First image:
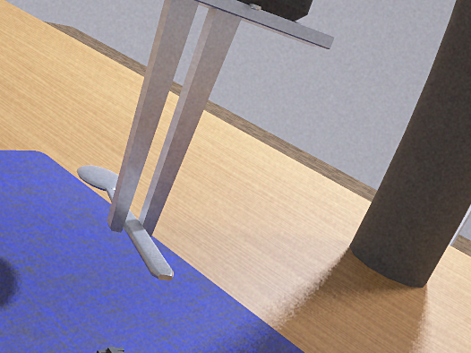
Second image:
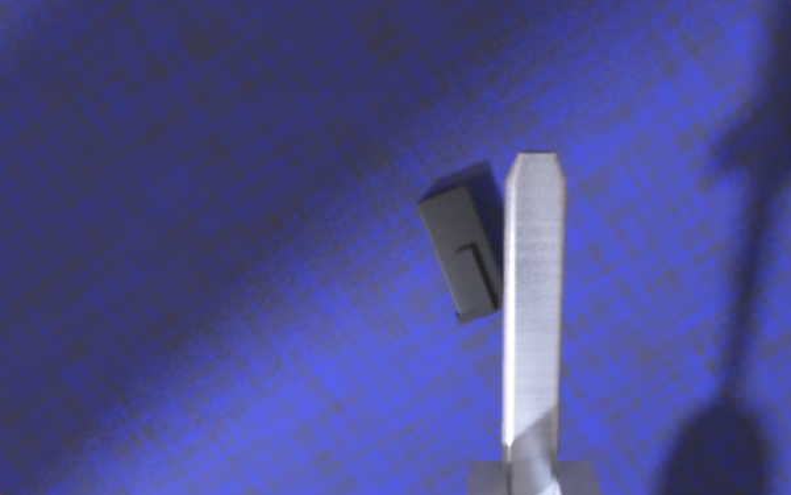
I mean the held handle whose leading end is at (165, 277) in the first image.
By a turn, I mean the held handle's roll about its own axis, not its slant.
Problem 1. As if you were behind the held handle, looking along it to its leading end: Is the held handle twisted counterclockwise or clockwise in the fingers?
clockwise
